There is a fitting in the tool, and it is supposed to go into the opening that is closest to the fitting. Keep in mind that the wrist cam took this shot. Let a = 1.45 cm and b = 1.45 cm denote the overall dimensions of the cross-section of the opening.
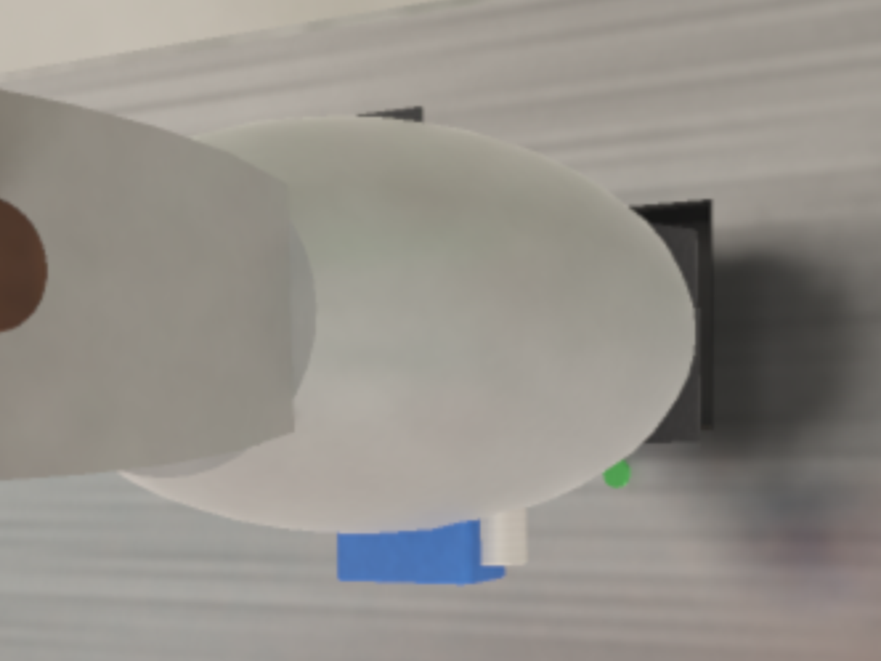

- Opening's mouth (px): [618, 319]
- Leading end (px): [618, 340]
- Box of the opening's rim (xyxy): [533, 204, 708, 428]
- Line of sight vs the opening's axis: 36°
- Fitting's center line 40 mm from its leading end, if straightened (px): [127, 286]
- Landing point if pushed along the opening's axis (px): [649, 343]
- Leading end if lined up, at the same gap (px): [587, 315]

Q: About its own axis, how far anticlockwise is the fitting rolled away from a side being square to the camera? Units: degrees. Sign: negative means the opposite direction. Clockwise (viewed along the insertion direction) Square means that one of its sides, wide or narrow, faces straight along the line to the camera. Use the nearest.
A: 5

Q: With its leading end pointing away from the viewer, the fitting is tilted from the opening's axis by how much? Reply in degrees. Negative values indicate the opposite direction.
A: -1

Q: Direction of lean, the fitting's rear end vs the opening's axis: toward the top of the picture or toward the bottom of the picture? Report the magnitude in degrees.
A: Down, 2°

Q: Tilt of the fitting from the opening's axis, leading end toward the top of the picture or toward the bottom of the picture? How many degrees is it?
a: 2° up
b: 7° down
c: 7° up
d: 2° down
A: a

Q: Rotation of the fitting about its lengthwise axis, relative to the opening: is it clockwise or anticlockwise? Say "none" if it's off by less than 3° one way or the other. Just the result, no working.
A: none

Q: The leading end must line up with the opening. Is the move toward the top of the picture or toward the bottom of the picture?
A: Up

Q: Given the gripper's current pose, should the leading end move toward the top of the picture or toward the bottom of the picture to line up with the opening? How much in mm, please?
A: Up, 1.4 mm
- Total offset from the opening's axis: 3.1 mm
